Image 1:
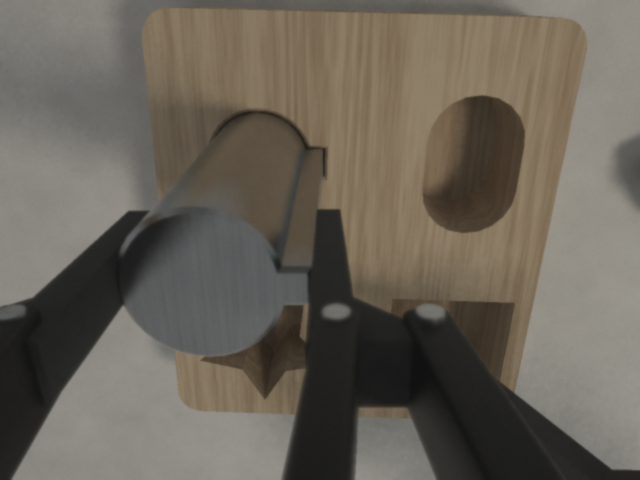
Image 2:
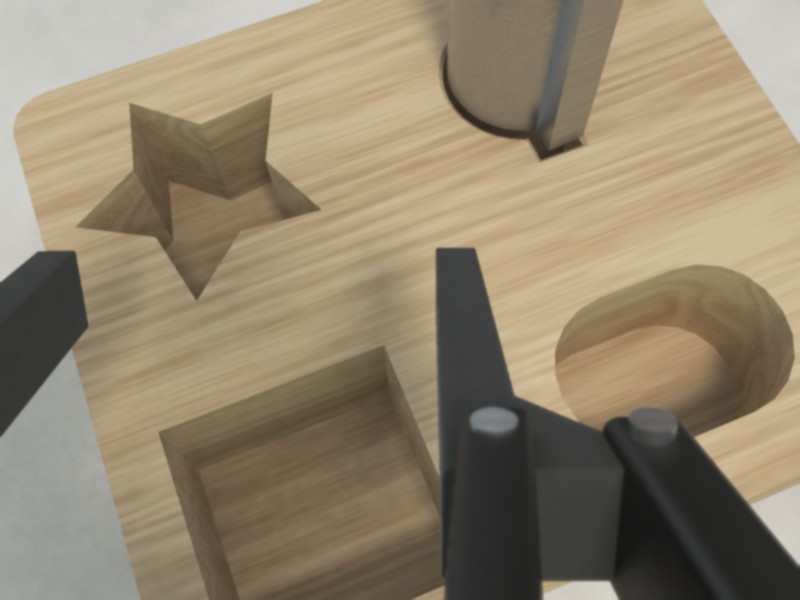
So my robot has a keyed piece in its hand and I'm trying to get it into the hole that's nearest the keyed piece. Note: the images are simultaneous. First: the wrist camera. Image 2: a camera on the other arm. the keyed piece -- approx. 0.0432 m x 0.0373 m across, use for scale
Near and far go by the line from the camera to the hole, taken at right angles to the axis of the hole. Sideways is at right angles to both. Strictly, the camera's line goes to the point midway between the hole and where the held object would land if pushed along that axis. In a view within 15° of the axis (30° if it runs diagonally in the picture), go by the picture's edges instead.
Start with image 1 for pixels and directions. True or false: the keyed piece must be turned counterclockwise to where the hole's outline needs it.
False
